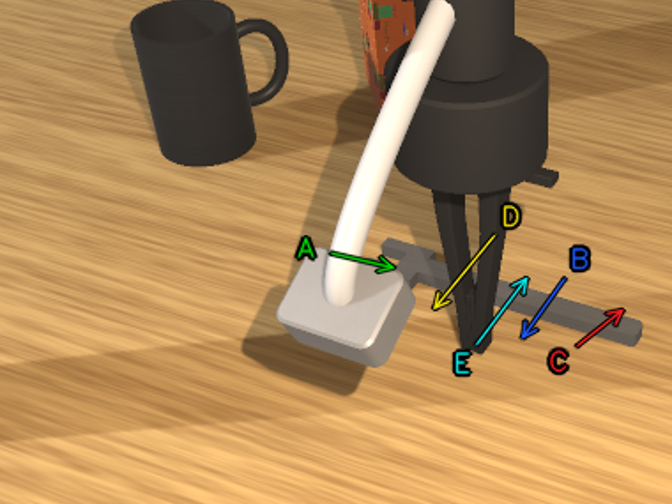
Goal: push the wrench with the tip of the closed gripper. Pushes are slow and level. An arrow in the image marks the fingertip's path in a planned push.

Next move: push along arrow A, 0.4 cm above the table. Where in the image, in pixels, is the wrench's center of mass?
[490, 290]

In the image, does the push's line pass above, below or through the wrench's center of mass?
Through it

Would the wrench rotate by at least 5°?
No
